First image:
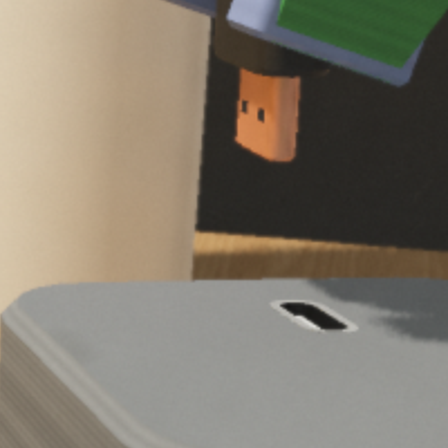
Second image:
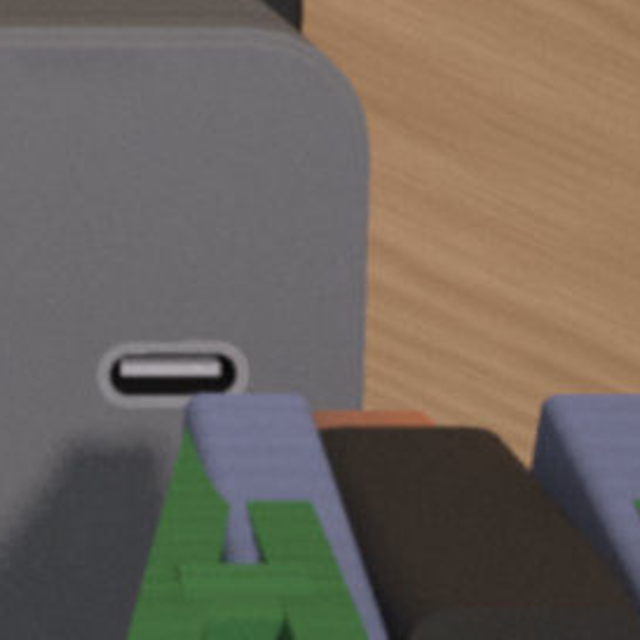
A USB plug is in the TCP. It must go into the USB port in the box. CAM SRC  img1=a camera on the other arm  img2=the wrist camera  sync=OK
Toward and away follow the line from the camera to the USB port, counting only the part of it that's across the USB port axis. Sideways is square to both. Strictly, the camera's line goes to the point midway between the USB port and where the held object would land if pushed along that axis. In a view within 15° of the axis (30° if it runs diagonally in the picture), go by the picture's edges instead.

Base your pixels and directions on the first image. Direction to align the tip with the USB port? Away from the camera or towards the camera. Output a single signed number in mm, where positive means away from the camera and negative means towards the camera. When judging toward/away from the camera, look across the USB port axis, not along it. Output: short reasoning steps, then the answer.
The first image: tip at [264, 151], USB port at [313, 316]
The second image: tip at [366, 428], USB port at [173, 374]
Let g be the gap along the axis, d the offset away from the first image's camera, and s the offset to the right in the first image
s ≈ -4.7 mm
In the first image it looks 13.0 mm out along the axis: 0.97 g + 0.24 d = 13.0
In the second image it looks 9.1 mm across the axis (right is positive): 0.63 d - 0.77 s = 9.1
Solving: g = 11.2 mm, d = 8.7 mm
Answer: -8.7
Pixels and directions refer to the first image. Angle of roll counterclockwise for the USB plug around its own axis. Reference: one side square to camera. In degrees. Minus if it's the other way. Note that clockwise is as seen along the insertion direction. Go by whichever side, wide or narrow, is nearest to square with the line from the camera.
22
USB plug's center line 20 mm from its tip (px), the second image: [471, 582]
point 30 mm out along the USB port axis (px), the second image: [287, 597]
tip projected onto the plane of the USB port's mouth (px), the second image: [316, 358]
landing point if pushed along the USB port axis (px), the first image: [255, 286]
